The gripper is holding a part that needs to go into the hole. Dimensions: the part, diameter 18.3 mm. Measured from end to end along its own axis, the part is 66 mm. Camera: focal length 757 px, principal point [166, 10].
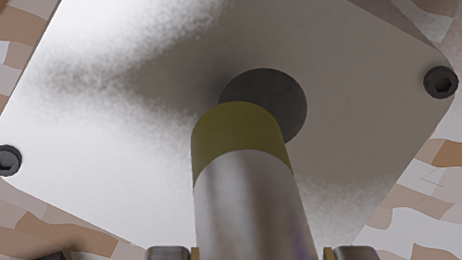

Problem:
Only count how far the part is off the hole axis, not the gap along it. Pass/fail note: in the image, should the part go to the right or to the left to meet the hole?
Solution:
To the right
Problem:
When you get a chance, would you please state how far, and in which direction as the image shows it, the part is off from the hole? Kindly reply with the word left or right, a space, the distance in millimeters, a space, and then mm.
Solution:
left 6.7 mm
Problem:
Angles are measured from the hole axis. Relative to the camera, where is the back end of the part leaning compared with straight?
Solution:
Away from the camera
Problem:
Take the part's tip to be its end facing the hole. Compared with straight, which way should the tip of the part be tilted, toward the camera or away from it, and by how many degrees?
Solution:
Away from the camera, 2°
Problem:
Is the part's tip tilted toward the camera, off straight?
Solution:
Yes.
